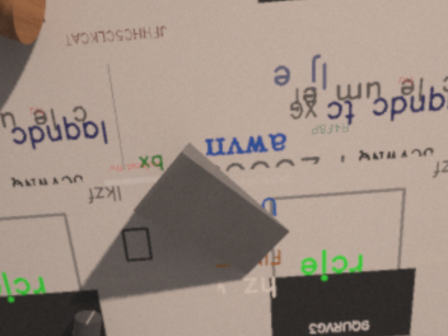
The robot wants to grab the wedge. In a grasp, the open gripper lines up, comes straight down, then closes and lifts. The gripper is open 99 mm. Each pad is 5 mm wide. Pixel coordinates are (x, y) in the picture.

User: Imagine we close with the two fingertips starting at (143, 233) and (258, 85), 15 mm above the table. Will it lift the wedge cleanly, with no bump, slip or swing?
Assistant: Yes.
